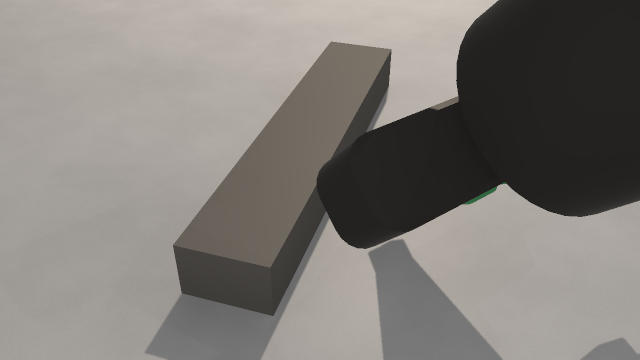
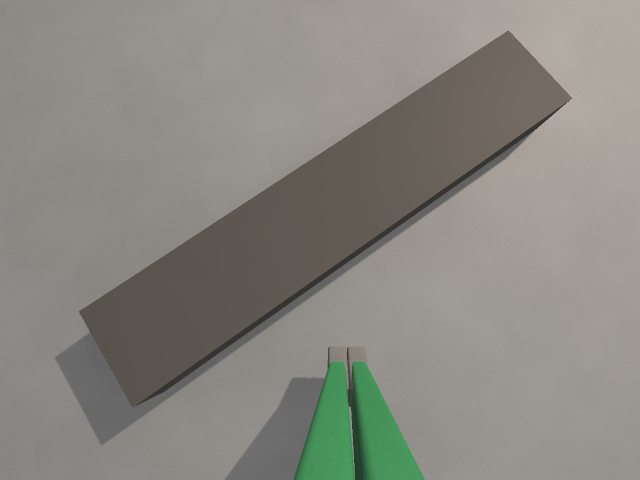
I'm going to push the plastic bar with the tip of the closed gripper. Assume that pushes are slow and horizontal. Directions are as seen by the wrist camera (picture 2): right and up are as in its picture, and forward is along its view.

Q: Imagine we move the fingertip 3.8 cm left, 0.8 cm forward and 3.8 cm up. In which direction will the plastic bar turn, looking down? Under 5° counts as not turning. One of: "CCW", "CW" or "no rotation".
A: CW
